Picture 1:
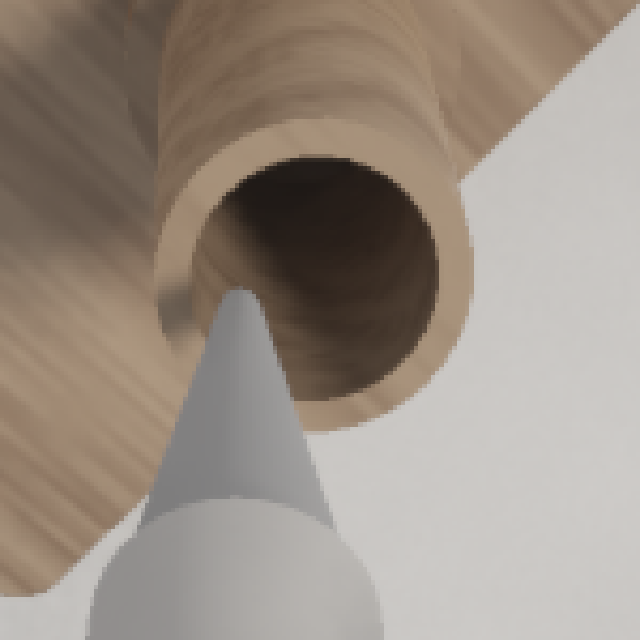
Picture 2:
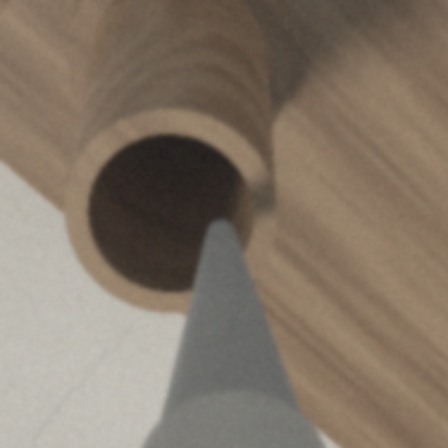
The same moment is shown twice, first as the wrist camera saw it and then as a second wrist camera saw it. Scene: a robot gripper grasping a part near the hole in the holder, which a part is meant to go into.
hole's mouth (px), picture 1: (314, 282)
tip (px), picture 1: (239, 308)
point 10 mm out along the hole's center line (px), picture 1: (323, 372)
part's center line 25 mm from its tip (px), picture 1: (236, 565)
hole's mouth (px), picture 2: (170, 216)
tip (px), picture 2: (221, 232)
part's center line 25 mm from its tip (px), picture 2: (230, 425)
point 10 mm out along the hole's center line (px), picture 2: (167, 280)
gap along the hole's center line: 2.9 mm
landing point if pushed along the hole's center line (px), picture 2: (221, 215)
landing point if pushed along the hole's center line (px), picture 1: (238, 283)
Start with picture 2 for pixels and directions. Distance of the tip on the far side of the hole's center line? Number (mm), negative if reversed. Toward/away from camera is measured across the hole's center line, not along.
-0.2
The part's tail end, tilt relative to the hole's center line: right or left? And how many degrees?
right, 1.3°
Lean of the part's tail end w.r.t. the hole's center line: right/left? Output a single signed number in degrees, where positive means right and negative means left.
+1.3
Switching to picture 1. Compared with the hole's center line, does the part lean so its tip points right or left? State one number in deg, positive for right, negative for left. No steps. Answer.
+1.2
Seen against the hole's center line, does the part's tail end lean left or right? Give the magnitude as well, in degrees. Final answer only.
left, 1.2°
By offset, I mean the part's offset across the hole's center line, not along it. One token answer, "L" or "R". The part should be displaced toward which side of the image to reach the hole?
R
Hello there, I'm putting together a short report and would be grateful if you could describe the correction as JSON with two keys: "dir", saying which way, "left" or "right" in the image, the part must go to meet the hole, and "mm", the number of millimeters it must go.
{"dir": "right", "mm": 3.5}
